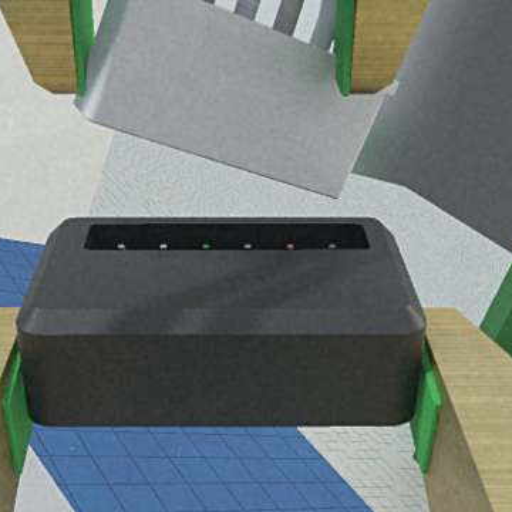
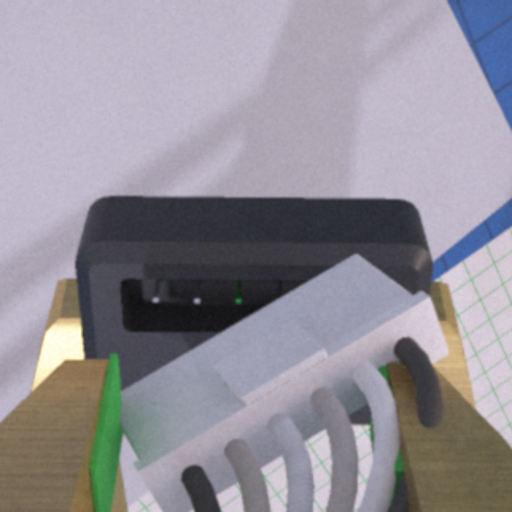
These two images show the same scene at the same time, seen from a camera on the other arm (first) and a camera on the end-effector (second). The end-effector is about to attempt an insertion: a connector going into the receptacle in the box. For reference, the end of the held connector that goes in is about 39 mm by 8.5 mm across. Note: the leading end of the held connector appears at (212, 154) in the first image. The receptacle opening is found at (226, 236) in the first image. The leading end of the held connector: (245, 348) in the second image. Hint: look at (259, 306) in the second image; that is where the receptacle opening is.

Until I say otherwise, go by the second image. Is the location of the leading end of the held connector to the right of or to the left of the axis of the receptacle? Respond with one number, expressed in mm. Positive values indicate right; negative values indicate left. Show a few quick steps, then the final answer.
Leading end at (245, 348), receptacle at (259, 306)
Gap along the axis ≈ 11.7 mm
Pushed straight in, it lands at (245, 301)
Its miss has a component of 13.9 px left
Scale that way ≈ 6.98 px/mm
Offset = 13.9 / 6.98 = 2.0 mm
=> -2.0

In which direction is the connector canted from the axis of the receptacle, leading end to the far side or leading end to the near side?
Far side

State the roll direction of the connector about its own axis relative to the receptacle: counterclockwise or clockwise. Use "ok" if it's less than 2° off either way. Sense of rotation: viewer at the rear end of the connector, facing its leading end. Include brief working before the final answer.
Across its leading end, its midline runs from (118, 423) to (367, 276)
Matched to the receptacle, that would run from (103, 376) to (374, 323)
So it's rolled about 22° counterclockwise
=> Counterclockwise

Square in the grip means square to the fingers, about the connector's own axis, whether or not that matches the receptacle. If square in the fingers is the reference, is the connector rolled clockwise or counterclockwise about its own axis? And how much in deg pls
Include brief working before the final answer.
Across its leading end, its midline runs from (118, 423) to (367, 276)
Square in the fingers, that would run from (103, 372) to (374, 327)
So it's rolled about 24° counterclockwise
=> 24° counterclockwise
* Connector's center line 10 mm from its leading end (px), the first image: (239, 84)
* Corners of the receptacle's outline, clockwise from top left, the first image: (90, 223), (362, 223), (371, 249), (82, 250)
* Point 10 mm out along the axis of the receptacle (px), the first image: (227, 168)
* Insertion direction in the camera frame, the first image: [0.00, 0.86, 0.51]
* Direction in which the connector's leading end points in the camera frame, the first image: [-0.37, 0.87, 0.33]
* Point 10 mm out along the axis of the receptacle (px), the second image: (259, 347)
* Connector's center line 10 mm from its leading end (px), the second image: (274, 381)
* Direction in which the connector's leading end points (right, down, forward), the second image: [-0.38, -0.43, 0.82]
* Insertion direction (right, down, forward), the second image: [-0.01, -0.60, 0.80]
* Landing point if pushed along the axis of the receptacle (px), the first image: (212, 233)

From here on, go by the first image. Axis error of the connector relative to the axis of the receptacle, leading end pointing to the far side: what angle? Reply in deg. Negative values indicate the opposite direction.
-9
